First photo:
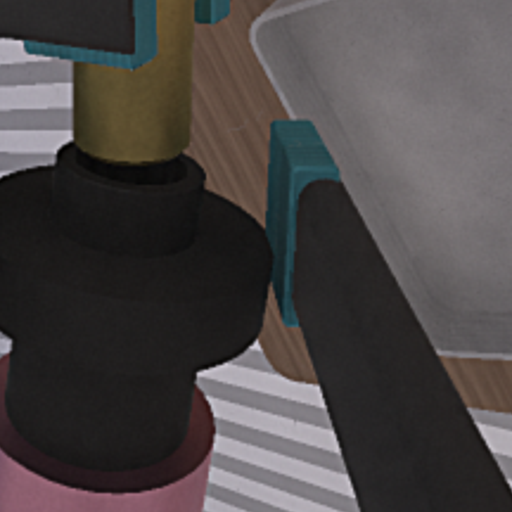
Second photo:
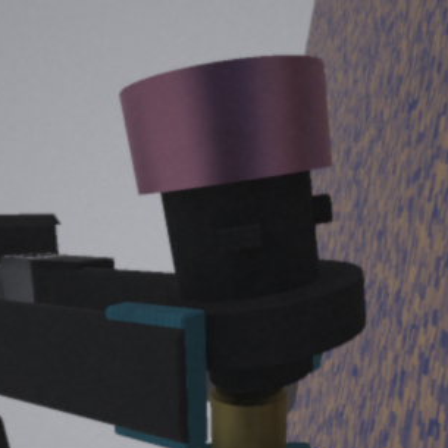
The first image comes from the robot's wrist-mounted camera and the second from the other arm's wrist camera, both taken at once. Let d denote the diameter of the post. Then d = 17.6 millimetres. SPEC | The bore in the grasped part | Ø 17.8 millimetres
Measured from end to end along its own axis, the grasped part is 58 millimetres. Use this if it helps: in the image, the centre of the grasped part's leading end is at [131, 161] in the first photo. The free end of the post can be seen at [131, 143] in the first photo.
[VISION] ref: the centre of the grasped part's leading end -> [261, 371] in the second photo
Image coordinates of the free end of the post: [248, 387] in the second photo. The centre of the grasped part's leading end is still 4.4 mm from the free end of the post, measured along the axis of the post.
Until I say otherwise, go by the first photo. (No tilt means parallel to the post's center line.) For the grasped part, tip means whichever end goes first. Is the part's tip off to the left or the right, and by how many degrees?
The right, 7.0°
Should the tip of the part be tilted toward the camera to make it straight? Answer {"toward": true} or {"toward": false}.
{"toward": true}
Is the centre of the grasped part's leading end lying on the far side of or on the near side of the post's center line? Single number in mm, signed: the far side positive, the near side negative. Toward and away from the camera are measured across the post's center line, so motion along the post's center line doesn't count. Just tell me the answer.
+3.2
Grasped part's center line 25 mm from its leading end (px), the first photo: [109, 313]
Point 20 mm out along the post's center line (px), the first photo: [129, 265]
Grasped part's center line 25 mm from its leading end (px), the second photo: [245, 259]
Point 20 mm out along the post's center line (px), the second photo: [248, 300]
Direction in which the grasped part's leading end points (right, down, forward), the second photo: [0.14, 0.94, 0.32]
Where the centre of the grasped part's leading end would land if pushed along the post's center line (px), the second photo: [261, 390]
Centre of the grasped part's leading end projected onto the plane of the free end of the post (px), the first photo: [131, 134]
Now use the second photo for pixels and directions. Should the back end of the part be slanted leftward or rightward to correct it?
It should be slanted rightward.
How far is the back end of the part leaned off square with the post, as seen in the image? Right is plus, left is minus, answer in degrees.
-7.5°
